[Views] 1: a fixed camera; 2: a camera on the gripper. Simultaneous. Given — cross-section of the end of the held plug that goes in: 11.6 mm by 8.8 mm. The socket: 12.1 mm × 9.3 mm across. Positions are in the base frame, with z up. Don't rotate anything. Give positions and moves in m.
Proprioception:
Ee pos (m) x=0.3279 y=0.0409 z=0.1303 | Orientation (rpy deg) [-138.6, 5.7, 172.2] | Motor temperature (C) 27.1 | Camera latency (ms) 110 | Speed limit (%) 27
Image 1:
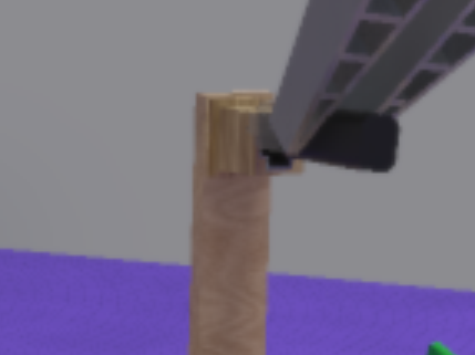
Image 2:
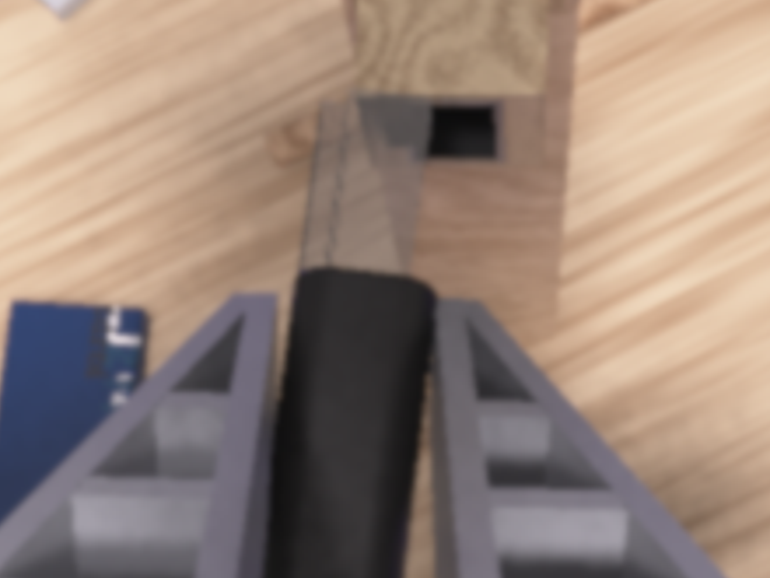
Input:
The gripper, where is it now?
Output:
x=0.3279 y=0.0409 z=0.1303
